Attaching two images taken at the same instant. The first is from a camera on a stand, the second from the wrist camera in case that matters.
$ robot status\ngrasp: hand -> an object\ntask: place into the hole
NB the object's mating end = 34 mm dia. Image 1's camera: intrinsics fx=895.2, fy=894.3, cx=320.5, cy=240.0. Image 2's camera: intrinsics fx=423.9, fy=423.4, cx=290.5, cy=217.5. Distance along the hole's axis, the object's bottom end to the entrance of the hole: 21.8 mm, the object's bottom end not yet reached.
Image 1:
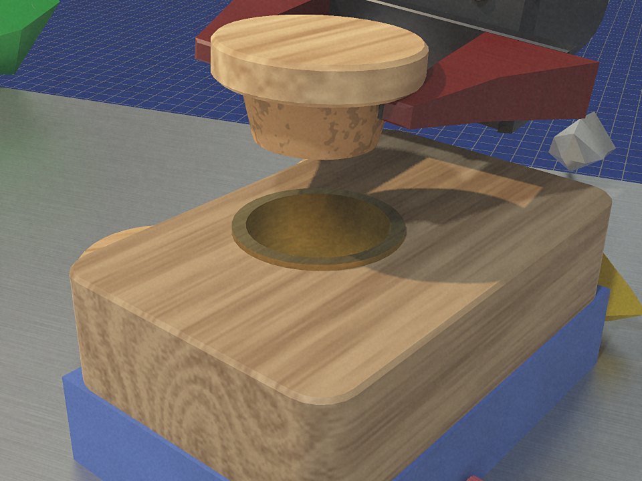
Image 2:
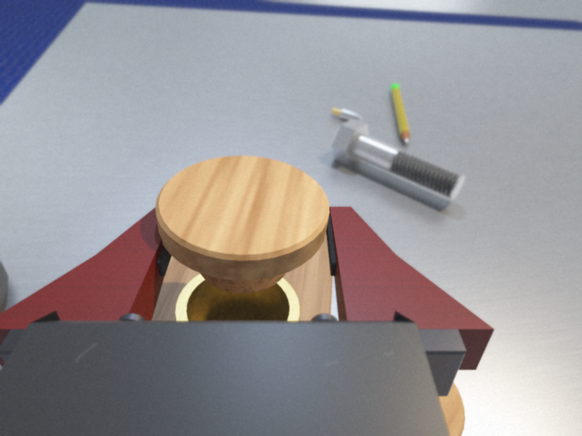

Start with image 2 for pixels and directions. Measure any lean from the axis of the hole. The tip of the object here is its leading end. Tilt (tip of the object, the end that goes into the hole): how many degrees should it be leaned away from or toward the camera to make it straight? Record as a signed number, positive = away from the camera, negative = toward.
-2°
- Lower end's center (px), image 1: (315, 137)
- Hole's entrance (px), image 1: (318, 223)
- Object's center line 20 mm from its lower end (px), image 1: (319, 51)
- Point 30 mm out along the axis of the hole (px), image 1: (320, 103)
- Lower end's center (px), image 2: (243, 257)
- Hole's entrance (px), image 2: (238, 305)
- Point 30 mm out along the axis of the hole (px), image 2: (240, 237)
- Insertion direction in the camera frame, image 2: [-0.09, 0.80, 0.59]
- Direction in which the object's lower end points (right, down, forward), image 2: [-0.08, 0.78, 0.62]
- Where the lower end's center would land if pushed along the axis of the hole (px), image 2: (241, 305)
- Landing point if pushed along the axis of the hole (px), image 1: (314, 222)
